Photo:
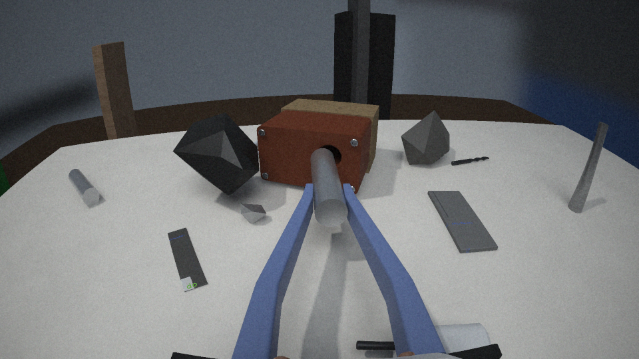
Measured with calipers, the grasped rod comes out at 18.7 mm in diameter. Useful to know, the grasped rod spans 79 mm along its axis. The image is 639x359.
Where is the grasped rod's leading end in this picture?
(322, 159)
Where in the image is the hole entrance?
(329, 156)
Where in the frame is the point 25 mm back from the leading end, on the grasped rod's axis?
(324, 172)
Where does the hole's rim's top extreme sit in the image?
(329, 145)
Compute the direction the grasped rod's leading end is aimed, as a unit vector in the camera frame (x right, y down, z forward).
[-0.04, -0.45, 0.89]
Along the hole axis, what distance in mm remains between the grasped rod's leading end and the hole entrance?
7 mm
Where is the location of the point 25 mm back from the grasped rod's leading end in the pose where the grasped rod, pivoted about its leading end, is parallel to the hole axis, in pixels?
(312, 172)
